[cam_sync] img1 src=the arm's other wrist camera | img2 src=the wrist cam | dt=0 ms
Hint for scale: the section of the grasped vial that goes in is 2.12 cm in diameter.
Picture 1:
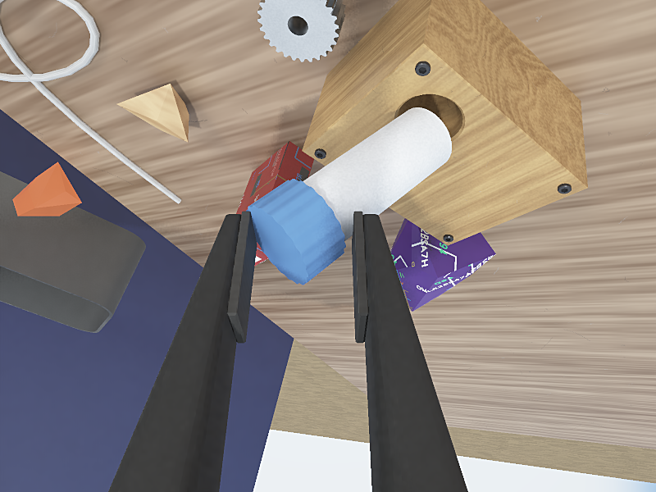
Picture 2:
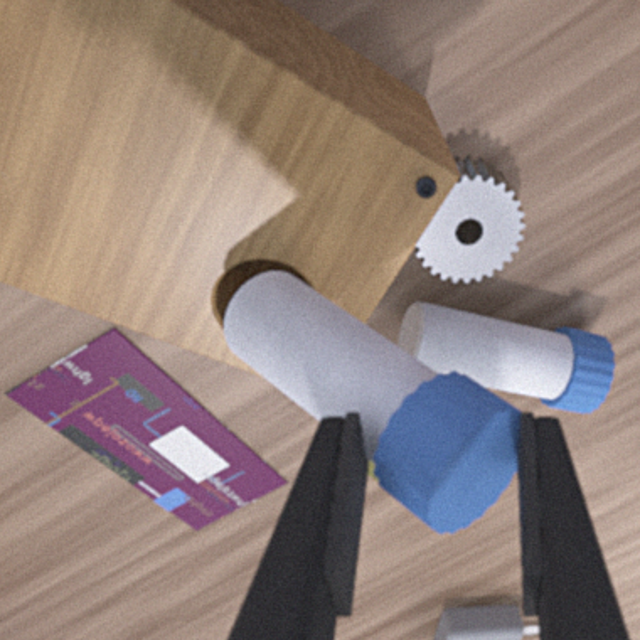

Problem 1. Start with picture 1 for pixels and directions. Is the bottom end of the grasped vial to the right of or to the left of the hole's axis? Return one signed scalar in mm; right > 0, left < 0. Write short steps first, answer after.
Tip at (427, 136), hole at (428, 122)
Gap along the axis ≈ 5.6 mm
Pushed straight in, it lands at (429, 124)
Its miss has a component of 0.5 px right
Scale that way ≈ 3.02 px/mm
Offset = 0.5 / 3.02 = 0.2 mm
Answer: 0.2
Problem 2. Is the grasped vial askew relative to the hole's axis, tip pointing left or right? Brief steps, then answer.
Tip at (427, 136)
50 mm back along its center line: (316, 217)
If it were straight, that would be at (408, 265)
The difference has a component of 98.2 px left
At about 3.52 px/mm, that's 98.2 / 3.52 = 27.9 mm
Its back end leans asin(27.9 / 50) = 34° that way, so its tip points right
Answer: right
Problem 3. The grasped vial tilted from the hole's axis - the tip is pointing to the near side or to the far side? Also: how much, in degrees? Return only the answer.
6° to the far side
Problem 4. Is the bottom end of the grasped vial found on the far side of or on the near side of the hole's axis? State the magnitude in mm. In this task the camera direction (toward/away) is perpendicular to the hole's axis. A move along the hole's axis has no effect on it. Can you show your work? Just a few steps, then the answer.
Picture 1: tip at (427, 136), hole at (428, 122)
Picture 2: tip at (264, 315), hole at (266, 305)
Let g be the gap along the axis, d the offset away from picture 1's camera, and s the offset to the right in picture 1
s ≈ 0.2 mm
In picture 1 it looks 4.5 mm out along the axis: 0.68 g + 0.73 d = 4.5
In picture 2 it looks 2.2 mm out along the axis: 0.54 g - 0.82 d + 0.21 s = 2.2
Solving: g = 5.5 mm, d = 1.0 mm
Answer: 1.0 mm to the far side
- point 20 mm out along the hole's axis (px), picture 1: (422, 166)
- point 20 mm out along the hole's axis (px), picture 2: (267, 358)
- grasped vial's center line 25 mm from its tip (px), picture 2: (337, 368)
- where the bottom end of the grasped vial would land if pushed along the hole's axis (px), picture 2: (264, 301)
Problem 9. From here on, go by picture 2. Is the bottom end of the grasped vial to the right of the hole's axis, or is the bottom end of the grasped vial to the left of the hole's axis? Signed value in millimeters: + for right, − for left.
-0.4
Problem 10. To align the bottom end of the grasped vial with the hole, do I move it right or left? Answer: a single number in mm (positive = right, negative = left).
0.4
